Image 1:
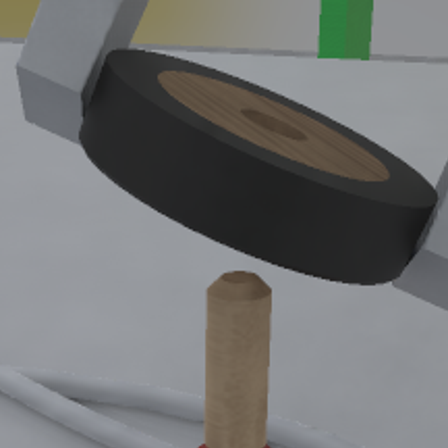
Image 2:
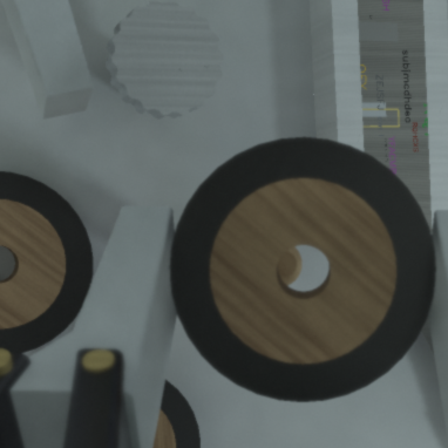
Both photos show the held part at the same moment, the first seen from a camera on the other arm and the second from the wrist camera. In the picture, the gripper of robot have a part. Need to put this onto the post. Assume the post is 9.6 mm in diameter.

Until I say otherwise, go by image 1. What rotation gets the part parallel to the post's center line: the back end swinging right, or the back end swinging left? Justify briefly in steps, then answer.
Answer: Leading end at [240, 203]
10 mm back along its center line: [269, 136]
If it were straight, that would be at [242, 131]
The difference has a component of 27.2 px right
At about 7.25 px/mm, that's 27.2 / 7.25 = 3.8 mm
Its back end leans asin(3.8 / 10) = 22° that way, so its leading end points left
=> Left

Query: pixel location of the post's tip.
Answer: [239, 277]

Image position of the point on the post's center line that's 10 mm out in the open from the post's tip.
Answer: [241, 207]

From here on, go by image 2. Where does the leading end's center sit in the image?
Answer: [303, 265]

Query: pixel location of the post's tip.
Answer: [284, 264]

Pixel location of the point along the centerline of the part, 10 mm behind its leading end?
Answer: [303, 271]

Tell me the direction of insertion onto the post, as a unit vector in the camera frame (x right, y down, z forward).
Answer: [-0.40, -0.07, 0.92]

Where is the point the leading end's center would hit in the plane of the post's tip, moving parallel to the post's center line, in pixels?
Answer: [284, 264]

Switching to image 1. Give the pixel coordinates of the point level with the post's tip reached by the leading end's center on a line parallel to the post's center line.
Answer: [238, 276]
